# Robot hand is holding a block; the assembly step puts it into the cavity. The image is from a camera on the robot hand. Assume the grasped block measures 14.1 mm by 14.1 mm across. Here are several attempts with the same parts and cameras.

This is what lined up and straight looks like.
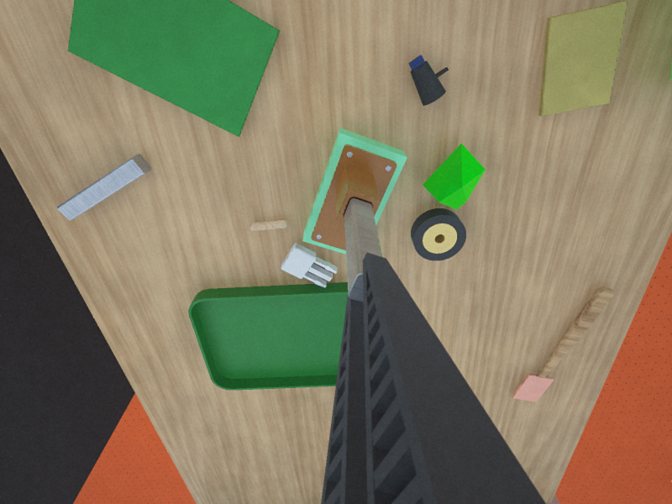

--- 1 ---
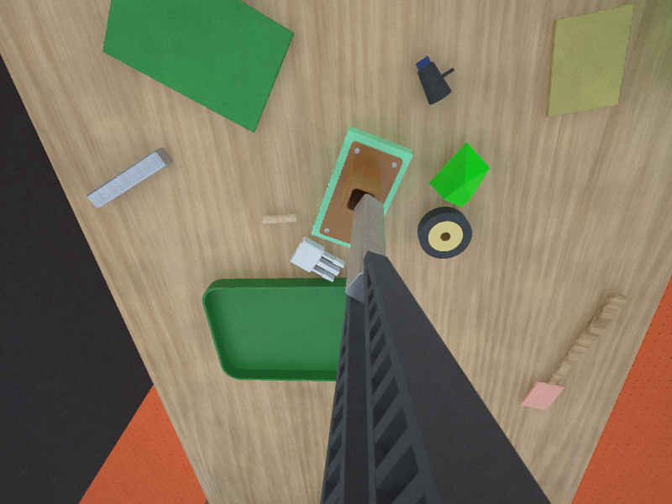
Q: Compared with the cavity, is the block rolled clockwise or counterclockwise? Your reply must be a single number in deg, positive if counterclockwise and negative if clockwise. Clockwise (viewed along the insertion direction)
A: -12

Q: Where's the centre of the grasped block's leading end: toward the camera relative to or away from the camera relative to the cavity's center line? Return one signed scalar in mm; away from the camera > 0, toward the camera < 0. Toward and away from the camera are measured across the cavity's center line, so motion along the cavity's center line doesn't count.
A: -1.5

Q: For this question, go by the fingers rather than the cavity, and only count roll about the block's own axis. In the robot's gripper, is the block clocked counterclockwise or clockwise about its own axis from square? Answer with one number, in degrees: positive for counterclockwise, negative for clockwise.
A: -12

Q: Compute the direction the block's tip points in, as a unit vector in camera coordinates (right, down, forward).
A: [0.09, -0.54, 0.84]

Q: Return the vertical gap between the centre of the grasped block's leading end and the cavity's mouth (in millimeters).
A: 12.4

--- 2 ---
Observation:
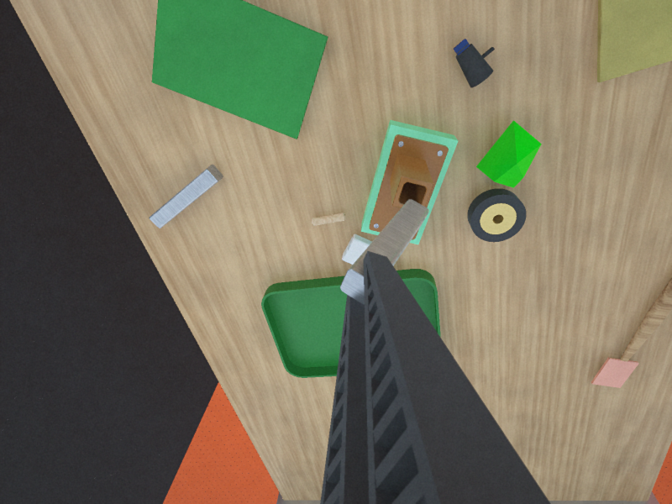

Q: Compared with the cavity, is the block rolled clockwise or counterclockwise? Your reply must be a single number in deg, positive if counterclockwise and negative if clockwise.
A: -8

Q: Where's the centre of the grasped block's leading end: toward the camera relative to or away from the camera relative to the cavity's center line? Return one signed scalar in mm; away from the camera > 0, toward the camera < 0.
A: 1.4

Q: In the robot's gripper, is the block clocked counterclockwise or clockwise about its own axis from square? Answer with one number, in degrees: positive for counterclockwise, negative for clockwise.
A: -2

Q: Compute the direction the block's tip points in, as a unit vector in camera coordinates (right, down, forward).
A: [0.46, -0.47, 0.75]

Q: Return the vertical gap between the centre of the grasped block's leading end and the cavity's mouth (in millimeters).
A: 24.1
